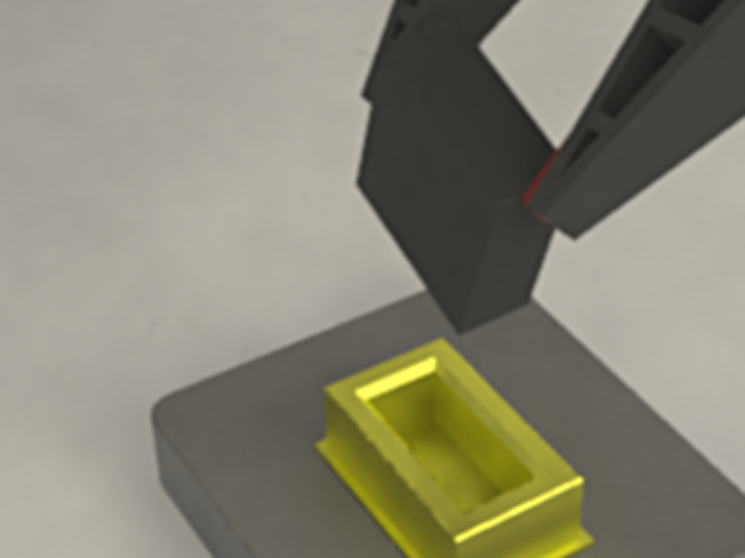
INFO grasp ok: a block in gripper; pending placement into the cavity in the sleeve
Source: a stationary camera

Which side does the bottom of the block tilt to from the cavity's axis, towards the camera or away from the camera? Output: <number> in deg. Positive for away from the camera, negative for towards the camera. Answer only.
18
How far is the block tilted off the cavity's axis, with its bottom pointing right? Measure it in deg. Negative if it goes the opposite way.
-9
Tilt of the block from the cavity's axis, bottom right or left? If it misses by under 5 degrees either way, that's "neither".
Left
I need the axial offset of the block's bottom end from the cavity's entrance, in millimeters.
50 mm
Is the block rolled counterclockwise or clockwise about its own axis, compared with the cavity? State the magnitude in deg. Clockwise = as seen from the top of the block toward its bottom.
Counterclockwise, 1 degree
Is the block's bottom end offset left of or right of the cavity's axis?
Left
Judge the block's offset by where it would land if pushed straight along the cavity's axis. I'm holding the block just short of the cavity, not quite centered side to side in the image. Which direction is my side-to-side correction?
Rightward.
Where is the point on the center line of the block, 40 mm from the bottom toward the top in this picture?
(476, 113)
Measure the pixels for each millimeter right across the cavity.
4.8
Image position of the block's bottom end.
(440, 244)
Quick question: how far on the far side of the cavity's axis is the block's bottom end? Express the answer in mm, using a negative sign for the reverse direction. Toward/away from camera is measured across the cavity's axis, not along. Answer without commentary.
-1
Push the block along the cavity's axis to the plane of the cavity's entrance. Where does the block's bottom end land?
(443, 435)
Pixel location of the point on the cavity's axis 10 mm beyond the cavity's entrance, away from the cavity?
(448, 395)
